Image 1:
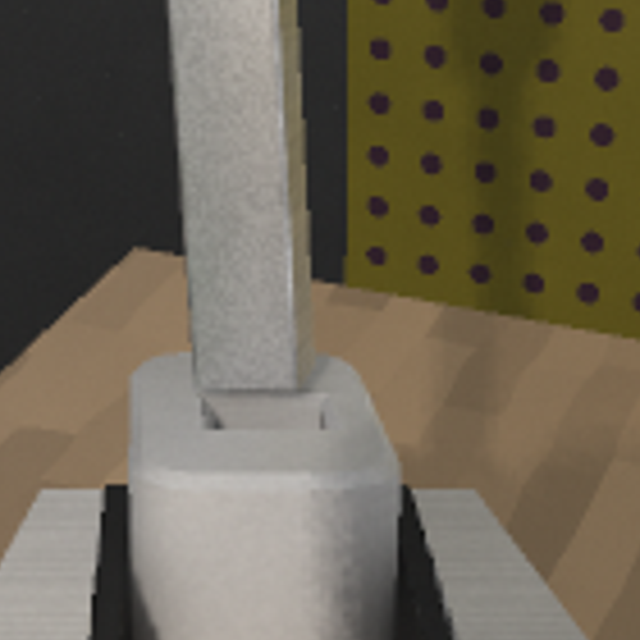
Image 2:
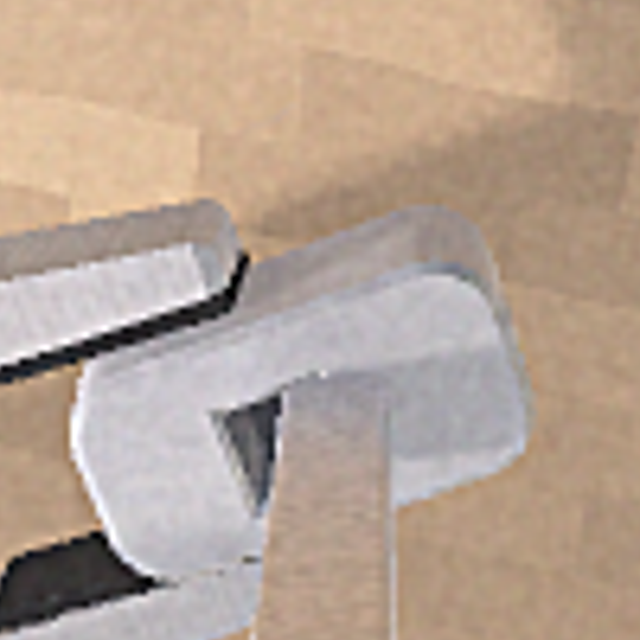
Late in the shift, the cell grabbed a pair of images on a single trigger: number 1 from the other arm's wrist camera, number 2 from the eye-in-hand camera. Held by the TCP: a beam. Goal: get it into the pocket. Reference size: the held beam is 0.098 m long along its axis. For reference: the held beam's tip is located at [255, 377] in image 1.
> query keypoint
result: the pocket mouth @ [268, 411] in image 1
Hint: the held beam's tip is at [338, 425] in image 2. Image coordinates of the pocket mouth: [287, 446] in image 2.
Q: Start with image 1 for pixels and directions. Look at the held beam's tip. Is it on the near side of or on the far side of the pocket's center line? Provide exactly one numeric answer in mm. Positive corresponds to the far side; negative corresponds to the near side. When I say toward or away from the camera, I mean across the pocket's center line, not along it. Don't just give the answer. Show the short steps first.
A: Image 1: tip at [255, 377], pocket at [268, 411]
Image 2: tip at [338, 425], pocket at [287, 446]
Let g be the gap along the axis, d the offset away from image 1's camera, and s the offset to the right in image 1
s ≈ -1.2 mm
In image 1 it looks 3.2 mm out along the axis: 0.96 g + 0.26 d = 3.2
In image 2 it looks 5.0 mm across the axis (right is positive): 0.95 d + 0.31 s = 5.0
Solving: g = 1.8 mm, d = 5.7 mm
Answer: 5.7

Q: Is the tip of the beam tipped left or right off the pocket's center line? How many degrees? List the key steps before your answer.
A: Tip at [255, 377]
30 mm back along its center line: [236, 53]
If it were straight, that would be at [259, 53]
The difference has a component of 22.7 px left
At about 11.13 px/mm, that's 22.7 / 11.13 = 2.0 mm
Its tail end leans asin(2.0 / 30) = 4° that way, so its tip points right
Answer: Right, 4°

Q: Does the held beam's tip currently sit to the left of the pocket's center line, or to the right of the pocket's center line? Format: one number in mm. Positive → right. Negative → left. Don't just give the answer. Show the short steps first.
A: Tip at [255, 377], pocket at [268, 411]
Gap along the axis ≈ 1.8 mm
Pushed straight in, it lands at [255, 395]
Its miss has a component of 13.2 px left
Scale that way ≈ 10.69 px/mm
Offset = 13.2 / 10.69 = 1.2 mm
Answer: -1.2

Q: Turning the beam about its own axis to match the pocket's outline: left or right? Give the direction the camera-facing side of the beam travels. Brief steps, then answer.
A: Across its tip, its midline runs from [204, 377] to [307, 376]
Matched to the pocket, that would run from [203, 381] to [308, 373]
So it's rolled about 15° left
Answer: Right
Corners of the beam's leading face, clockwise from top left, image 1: [215, 364], [316, 363], [298, 390], [192, 391]
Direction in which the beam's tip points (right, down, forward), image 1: [0.07, 0.95, 0.31]
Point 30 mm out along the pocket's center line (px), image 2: [285, 558]
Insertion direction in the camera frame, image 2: [0.04, -0.42, 0.91]
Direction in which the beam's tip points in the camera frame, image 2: [0.07, -0.36, 0.93]
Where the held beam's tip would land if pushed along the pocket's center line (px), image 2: [338, 419]

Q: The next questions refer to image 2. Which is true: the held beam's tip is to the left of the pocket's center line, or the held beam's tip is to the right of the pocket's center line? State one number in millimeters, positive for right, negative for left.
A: 5.1

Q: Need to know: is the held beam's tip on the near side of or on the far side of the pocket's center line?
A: Near side

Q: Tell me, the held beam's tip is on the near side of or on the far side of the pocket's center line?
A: Near side

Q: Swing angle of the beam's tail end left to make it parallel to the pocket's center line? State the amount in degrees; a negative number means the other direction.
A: -1

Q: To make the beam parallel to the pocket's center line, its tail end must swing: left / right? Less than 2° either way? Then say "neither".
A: neither
